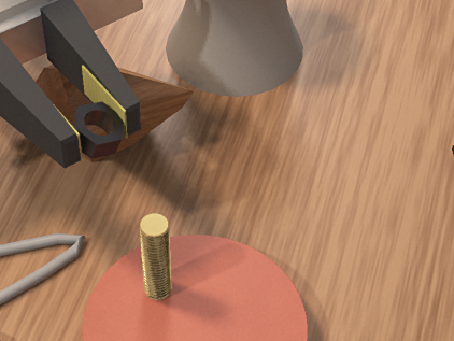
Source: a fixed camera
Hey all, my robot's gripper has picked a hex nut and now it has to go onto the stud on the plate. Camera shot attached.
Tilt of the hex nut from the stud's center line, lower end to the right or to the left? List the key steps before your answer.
Lower end at (93,137)
10 mm back along its center line: (99,123)
If it were straight, that would be at (91,120)
The difference has a component of 7.9 px to the right
At about 2.52 px/mm, that's 7.9 / 2.52 = 3.1 mm
Its upper end leans asin(3.1 / 10) = 18° that way, so its lower end points to the left
=> Left

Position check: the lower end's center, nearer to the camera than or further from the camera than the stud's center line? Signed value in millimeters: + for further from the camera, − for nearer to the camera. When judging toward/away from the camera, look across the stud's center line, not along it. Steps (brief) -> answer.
Lower end at (93,137), stud at (154,224)
Gap along the axis ≈ 13.0 mm
Pushed straight on, it lands at (95,158)
Its miss has a component of 70.3 px further from the camera
Scale that way ≈ 1.9 px/mm
Offset = 70.3 / 1.9 = 37.0 mm
=> +37.0

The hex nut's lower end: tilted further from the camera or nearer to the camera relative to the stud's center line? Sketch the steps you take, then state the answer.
Lower end at (93,137)
10 mm back along its center line: (99,123)
If it were straight, that would be at (91,120)
The difference has a component of 2.2 px nearer to the camera
At about 1.82 px/mm, that's 2.2 / 1.82 = 1.2 mm
Its upper end leans asin(1.2 / 10) = 7° that way, so its lower end points further from the camera
=> Further

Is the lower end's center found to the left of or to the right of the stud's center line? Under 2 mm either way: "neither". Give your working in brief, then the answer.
Lower end at (93,137), stud at (154,224)
Gap along the axis ≈ 13.0 mm
Pushed straight on, it lands at (95,158)
Its miss has a component of 52.3 px to the left
Scale that way ≈ 2.48 px/mm
Offset = 52.3 / 2.48 = 21.1 mm
=> Left

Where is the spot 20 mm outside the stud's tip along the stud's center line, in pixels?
(152,191)

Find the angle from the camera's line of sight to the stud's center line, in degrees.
38°
